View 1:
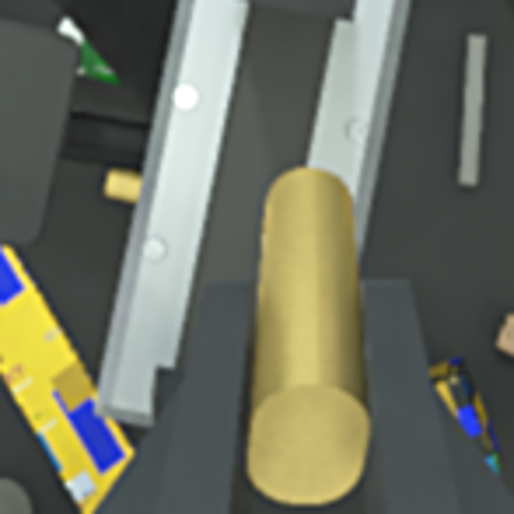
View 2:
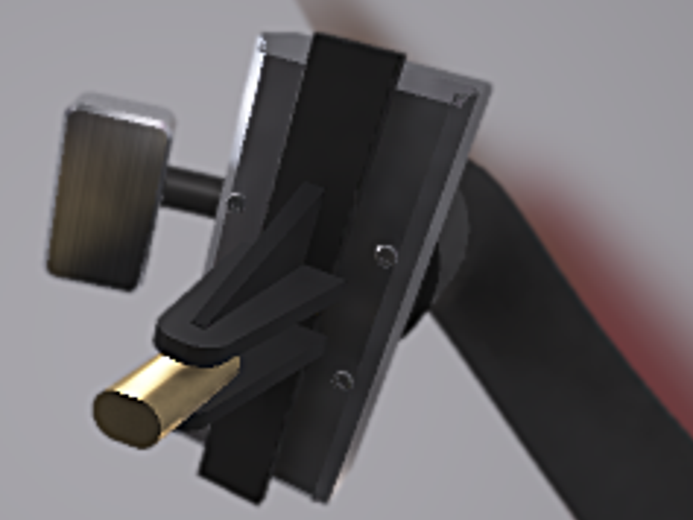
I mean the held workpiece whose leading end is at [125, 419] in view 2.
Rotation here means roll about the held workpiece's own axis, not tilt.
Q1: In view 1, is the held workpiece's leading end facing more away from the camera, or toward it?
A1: away
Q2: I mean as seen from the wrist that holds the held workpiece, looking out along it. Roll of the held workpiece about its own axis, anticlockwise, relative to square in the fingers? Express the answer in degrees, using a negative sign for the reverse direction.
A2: -7.0
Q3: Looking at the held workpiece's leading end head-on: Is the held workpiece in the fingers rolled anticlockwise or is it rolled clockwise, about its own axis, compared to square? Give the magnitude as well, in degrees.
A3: anticlockwise, 7.0°
